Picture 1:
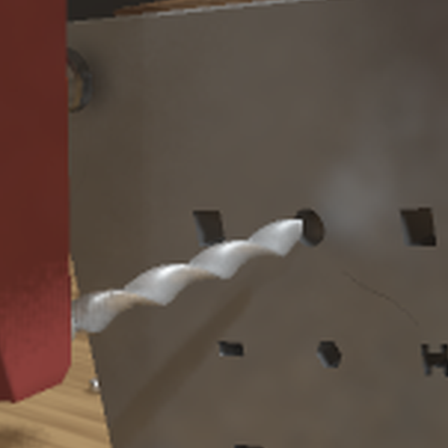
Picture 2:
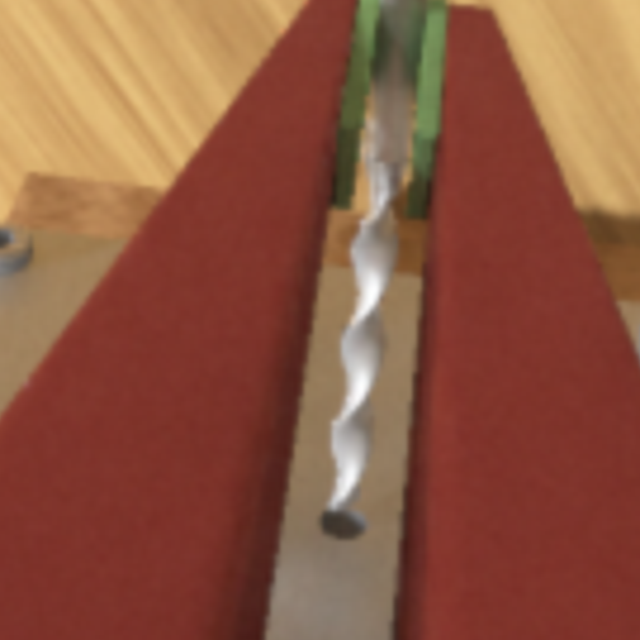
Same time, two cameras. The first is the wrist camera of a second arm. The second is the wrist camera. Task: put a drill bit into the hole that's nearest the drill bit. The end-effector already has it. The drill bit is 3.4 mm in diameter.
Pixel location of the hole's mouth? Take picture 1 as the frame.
(308, 228)

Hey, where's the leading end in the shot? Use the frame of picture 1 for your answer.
(294, 233)

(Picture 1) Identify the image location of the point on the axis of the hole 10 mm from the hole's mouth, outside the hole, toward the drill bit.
(244, 253)

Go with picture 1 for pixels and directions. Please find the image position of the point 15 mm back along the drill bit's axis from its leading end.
(193, 273)

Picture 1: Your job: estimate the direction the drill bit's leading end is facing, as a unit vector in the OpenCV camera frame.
[0.55, -0.34, 0.76]

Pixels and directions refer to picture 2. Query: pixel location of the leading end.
(344, 500)

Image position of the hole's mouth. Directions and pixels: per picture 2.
(342, 523)

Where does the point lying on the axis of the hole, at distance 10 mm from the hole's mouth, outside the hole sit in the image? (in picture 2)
(355, 421)

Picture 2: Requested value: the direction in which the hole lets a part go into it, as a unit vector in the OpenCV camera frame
[-0.10, 0.90, 0.43]

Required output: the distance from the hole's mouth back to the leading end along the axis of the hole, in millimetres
2

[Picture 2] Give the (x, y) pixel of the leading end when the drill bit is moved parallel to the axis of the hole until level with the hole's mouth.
(342, 523)

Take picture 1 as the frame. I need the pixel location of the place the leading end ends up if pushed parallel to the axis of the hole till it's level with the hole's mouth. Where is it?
(309, 227)

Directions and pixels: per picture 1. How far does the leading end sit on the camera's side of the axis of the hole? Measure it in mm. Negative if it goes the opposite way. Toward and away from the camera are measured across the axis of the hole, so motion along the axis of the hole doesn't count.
0
